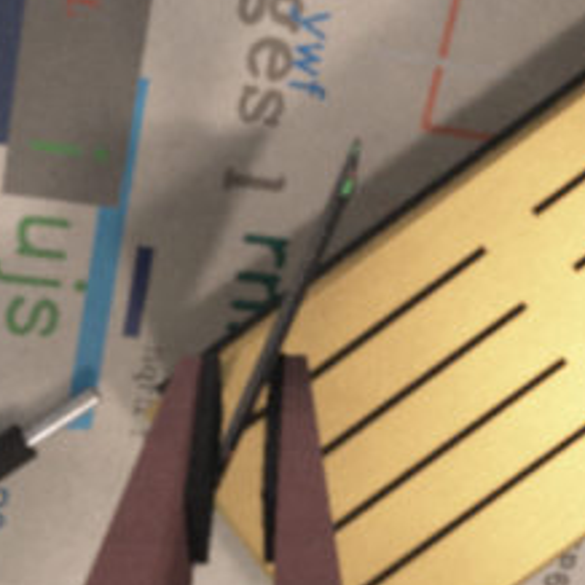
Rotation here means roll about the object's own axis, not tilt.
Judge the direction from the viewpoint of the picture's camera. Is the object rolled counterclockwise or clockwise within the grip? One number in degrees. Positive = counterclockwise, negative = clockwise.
-24.7
